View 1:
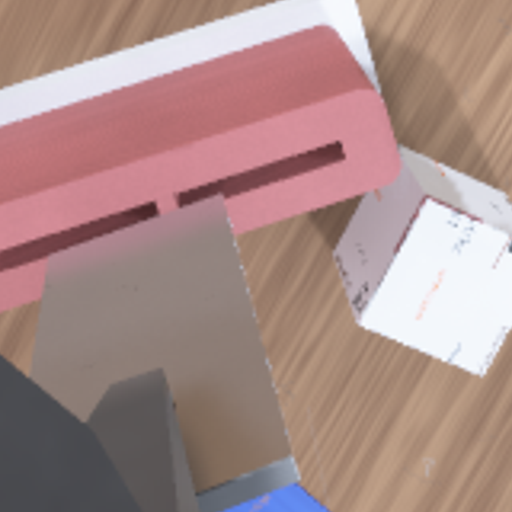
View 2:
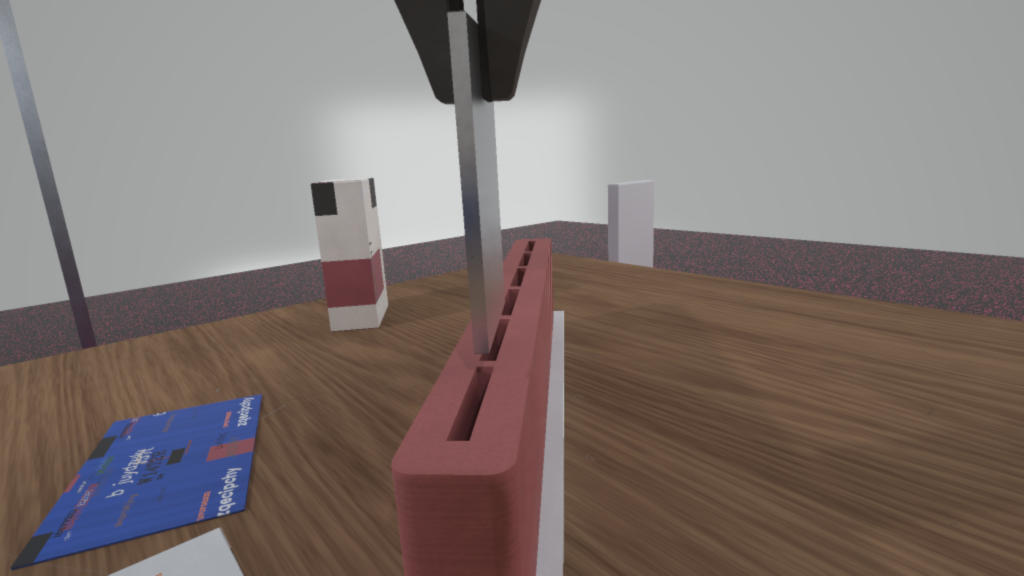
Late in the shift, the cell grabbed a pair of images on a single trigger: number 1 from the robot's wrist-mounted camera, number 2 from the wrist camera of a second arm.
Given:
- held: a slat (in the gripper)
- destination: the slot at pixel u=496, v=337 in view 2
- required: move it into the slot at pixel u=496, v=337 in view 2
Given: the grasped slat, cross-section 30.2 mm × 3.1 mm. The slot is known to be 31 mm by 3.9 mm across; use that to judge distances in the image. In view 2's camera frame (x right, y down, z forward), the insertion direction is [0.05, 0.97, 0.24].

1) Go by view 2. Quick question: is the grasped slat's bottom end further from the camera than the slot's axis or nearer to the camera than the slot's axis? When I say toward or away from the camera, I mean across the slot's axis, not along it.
nearer
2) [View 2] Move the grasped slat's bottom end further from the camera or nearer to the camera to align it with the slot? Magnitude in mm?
further, 12.5 mm
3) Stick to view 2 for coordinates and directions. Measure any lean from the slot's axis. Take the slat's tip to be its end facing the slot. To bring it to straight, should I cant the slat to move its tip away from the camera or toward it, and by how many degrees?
Tip toward the camera, 4°
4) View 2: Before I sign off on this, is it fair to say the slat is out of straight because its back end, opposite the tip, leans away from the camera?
No
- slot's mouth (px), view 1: (73, 237)
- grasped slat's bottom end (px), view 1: (138, 231)
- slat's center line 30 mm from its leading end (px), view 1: (143, 336)
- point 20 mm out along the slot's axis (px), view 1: (58, 304)
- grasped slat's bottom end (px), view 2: (491, 325)
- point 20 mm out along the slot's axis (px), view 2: (491, 259)
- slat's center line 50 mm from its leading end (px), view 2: (475, 90)
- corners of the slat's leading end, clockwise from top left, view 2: (493, 303), (505, 303), (489, 354), (474, 354)
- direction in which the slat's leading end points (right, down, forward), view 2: [0.05, 0.95, 0.31]
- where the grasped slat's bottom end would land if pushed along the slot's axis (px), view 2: (493, 355)
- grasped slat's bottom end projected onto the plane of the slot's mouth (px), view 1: (140, 210)
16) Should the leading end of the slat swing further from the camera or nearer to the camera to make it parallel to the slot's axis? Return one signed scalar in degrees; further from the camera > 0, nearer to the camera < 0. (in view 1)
-2
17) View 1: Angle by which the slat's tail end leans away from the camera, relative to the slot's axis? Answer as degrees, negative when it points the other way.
-2
